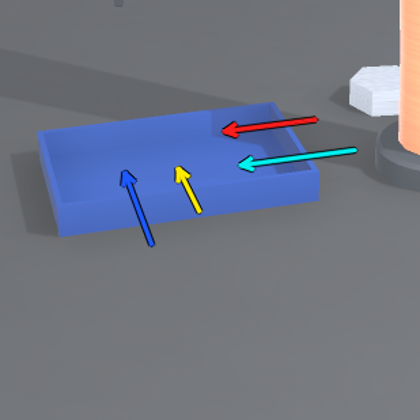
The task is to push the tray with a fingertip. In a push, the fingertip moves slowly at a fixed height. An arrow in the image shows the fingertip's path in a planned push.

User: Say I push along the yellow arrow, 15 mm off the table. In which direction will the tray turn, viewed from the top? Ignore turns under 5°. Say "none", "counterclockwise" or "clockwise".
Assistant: none
